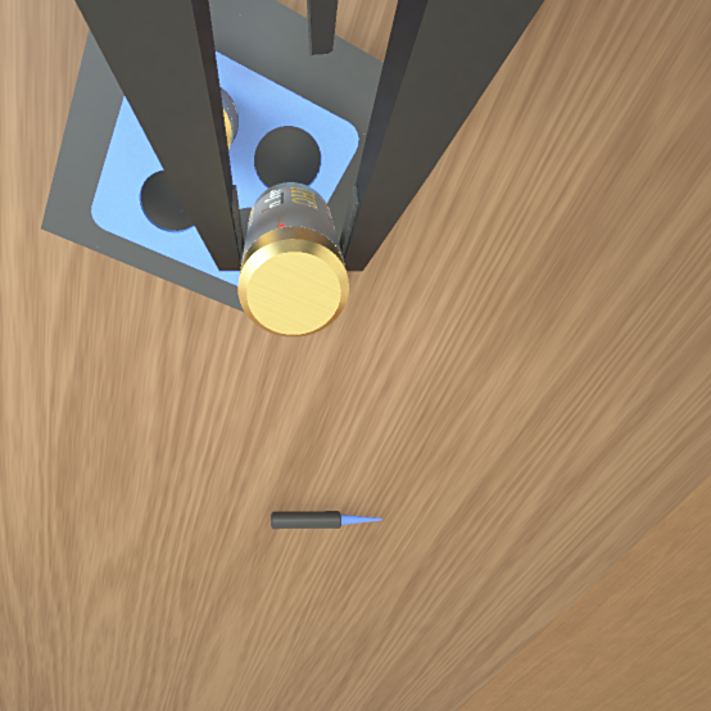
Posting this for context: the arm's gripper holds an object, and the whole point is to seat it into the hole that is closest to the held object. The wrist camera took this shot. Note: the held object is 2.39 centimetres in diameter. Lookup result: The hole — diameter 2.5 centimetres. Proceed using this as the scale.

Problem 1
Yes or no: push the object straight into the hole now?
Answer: No. Shift the object 7 mm up in the image. Then guide it straight in.

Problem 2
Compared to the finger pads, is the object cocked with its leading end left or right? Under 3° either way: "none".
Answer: none
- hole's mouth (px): (287, 161)
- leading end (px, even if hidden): (290, 220)
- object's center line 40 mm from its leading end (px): (293, 282)
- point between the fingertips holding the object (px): (290, 265)
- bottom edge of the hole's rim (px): (287, 194)
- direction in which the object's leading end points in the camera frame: [0.01, -0.50, 0.86]
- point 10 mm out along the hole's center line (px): (288, 168)
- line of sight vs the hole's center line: 13°
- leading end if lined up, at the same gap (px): (290, 197)
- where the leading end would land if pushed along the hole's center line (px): (287, 180)
